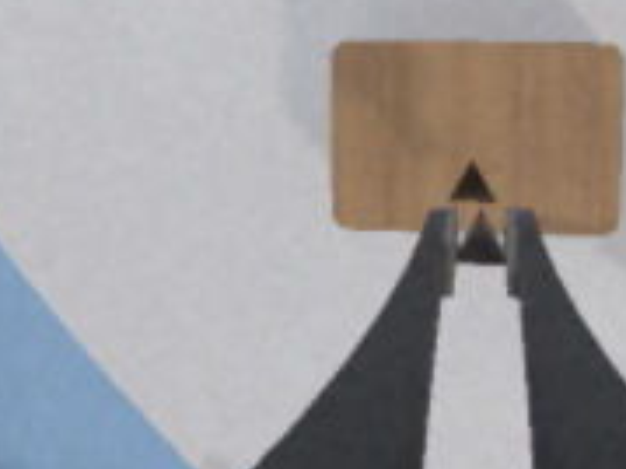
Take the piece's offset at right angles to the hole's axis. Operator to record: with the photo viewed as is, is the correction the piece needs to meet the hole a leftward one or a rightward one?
Leftward

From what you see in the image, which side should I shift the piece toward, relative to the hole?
The left

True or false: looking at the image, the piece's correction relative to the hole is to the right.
False

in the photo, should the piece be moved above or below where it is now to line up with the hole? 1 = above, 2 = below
1

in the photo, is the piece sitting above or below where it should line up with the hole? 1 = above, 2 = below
2

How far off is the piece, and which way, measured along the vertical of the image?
6 mm toward the bottom

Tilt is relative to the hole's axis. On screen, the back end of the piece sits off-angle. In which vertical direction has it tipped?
Up

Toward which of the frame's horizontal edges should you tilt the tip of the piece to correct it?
Toward the top edge

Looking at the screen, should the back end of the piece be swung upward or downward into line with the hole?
downward

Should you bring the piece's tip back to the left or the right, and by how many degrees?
The right, 3°
